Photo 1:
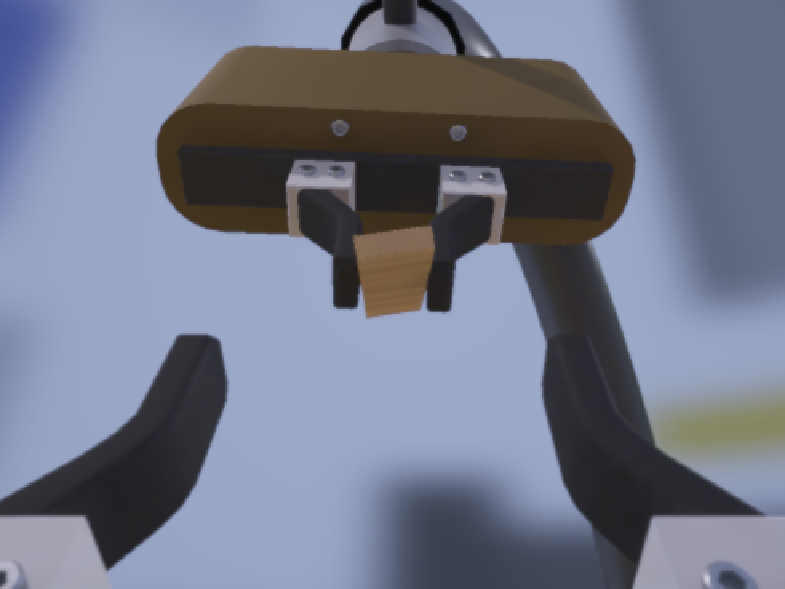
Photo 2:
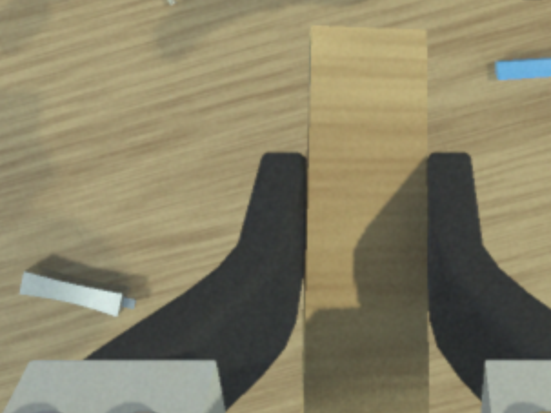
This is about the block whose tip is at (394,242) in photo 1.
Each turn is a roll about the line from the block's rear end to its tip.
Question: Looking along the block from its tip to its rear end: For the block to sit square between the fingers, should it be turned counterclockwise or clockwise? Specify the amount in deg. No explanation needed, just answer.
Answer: 10.9 deg clockwise
